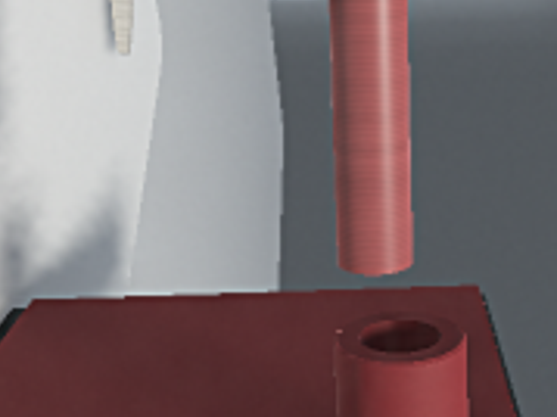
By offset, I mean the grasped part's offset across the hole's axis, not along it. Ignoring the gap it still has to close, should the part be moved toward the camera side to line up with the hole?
No
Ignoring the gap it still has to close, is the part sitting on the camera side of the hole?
Yes
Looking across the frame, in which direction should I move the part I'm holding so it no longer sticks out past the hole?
To the right.
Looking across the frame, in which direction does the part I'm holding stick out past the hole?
To the left.
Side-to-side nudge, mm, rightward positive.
2.7 mm
